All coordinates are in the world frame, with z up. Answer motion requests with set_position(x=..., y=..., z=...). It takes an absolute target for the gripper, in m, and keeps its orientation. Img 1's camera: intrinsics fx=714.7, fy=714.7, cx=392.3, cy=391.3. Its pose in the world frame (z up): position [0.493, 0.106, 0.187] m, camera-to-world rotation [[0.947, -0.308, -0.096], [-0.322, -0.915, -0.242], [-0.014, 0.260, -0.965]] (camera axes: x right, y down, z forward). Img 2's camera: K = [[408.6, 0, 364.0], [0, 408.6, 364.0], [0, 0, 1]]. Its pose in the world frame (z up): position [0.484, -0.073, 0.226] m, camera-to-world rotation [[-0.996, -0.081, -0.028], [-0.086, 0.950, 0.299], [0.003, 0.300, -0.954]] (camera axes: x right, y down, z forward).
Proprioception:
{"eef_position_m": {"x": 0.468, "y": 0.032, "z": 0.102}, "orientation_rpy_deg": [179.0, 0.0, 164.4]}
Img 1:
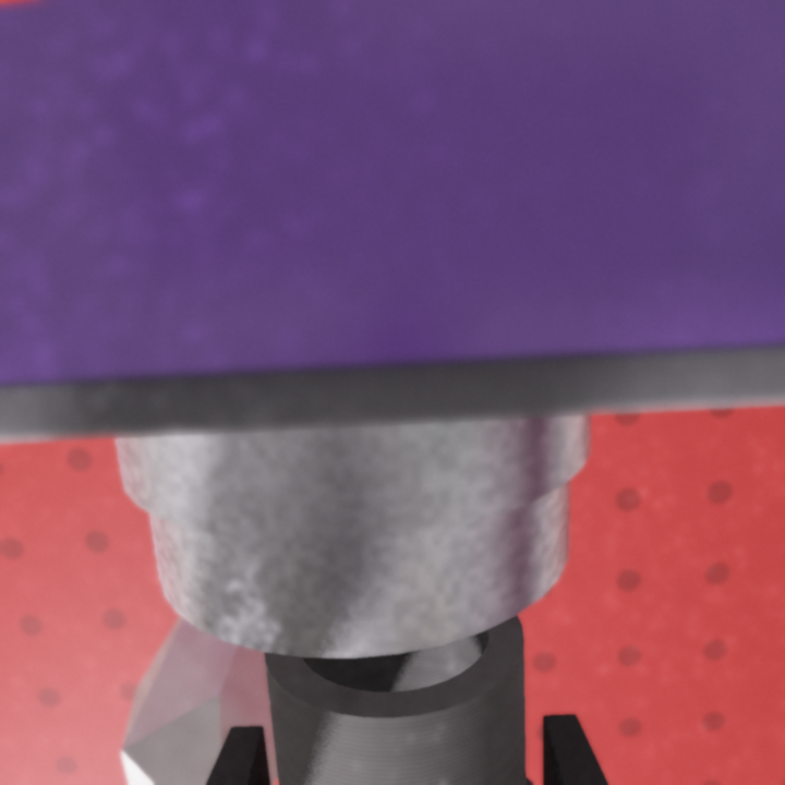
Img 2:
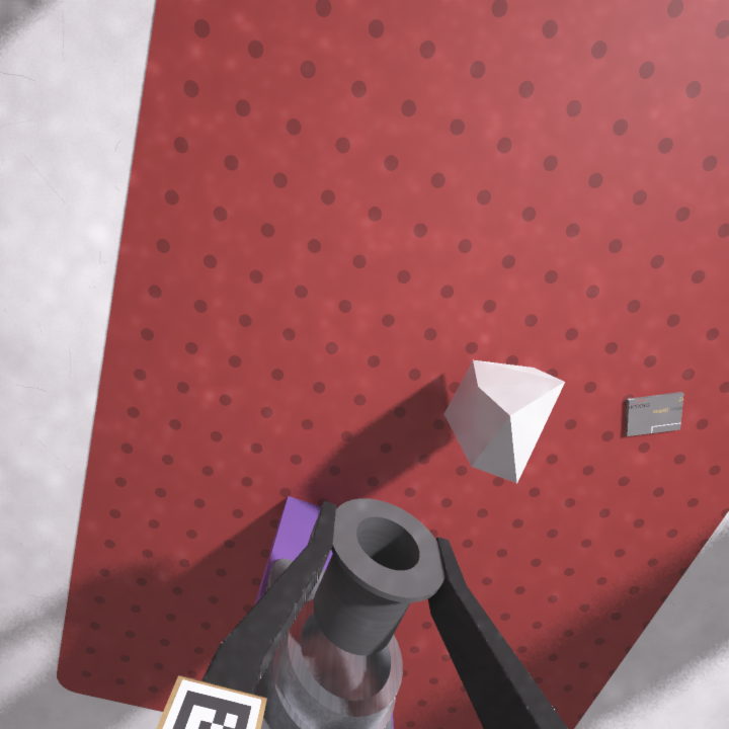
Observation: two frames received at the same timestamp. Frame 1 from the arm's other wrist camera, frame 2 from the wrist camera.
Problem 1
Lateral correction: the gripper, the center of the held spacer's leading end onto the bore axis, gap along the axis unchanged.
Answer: set_position(x=0.466, y=0.033, z=0.105)
